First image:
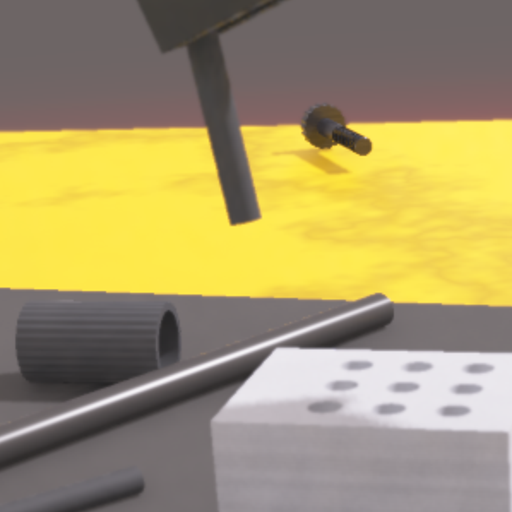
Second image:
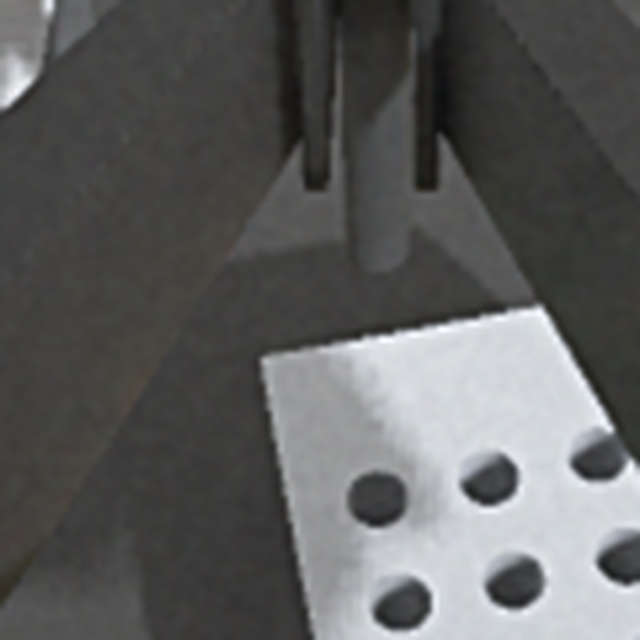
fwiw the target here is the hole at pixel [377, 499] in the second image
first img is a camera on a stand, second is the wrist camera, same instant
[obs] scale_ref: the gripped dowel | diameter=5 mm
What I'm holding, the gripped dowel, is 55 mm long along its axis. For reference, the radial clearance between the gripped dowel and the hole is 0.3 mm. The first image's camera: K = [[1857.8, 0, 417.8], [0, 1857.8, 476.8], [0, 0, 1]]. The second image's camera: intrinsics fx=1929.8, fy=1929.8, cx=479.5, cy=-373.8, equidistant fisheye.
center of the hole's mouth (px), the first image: [324, 407]
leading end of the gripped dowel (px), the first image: [245, 221]
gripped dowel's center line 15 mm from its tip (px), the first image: [222, 122]
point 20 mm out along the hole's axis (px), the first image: [316, 280]
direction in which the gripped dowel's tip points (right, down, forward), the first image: [0.21, 0.94, 0.27]
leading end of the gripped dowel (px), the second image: [376, 247]
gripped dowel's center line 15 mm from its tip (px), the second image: [376, 123]
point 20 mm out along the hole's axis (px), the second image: [370, 418]
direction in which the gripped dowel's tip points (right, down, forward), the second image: [-0.03, 0.83, 0.56]
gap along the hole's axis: 28 mm
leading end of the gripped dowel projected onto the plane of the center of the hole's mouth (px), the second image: [385, 382]
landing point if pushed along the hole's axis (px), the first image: [260, 398]
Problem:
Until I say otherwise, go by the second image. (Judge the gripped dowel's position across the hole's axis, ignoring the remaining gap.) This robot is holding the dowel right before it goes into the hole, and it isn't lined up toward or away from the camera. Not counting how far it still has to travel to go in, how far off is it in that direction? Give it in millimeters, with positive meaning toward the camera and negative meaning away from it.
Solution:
-11 mm
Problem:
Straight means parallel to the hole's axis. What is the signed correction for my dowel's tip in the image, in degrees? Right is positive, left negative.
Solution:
2.0°
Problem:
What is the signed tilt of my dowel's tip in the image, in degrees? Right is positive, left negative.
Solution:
-2.0°
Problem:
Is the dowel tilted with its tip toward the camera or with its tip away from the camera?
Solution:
It's tilted 10.9° with its tip toward the camera.
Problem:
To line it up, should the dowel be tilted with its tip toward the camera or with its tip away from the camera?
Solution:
Tilt it 10.9° with its tip away from the camera.
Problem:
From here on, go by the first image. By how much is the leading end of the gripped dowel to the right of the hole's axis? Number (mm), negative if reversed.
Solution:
-10
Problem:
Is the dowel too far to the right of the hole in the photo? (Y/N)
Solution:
N
